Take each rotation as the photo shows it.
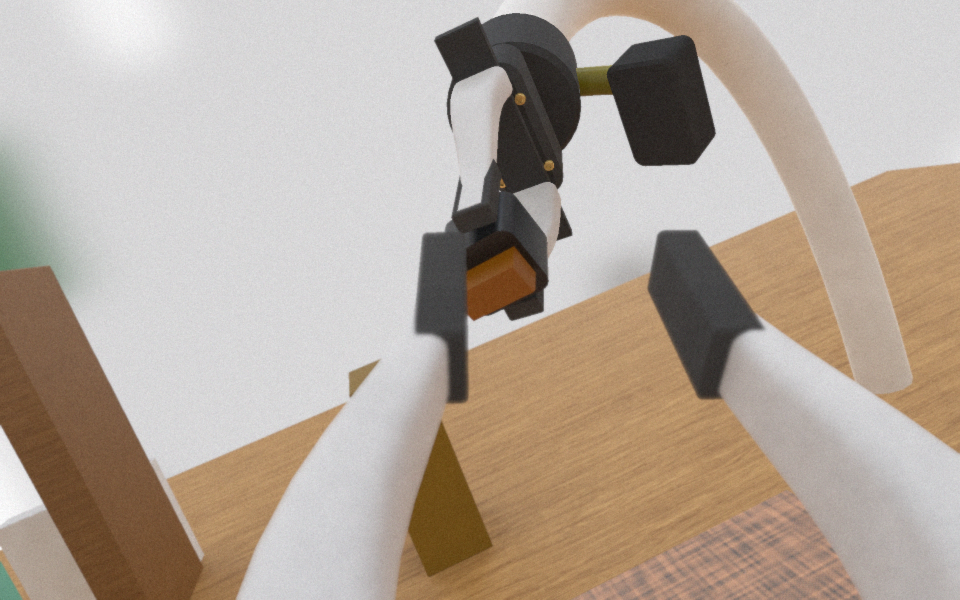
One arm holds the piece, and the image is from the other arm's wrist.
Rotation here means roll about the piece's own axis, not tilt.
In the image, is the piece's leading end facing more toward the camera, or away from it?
Toward
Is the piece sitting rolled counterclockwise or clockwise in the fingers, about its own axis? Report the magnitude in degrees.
Counterclockwise, 10.7°
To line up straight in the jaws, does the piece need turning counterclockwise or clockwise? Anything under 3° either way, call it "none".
Clockwise
